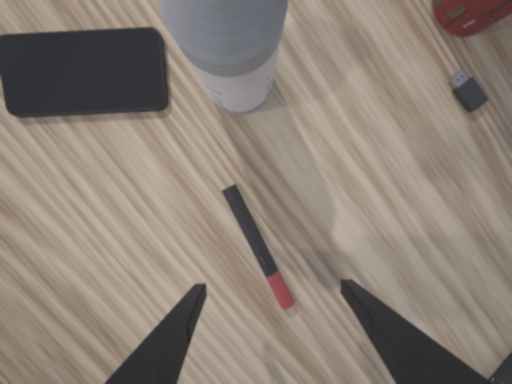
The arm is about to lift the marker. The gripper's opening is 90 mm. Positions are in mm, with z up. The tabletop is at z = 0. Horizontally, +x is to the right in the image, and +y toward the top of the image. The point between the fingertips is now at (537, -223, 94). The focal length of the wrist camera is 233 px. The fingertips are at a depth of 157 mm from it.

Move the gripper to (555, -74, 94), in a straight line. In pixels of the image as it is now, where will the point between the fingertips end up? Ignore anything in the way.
(304, 52)

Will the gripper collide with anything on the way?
Yes.
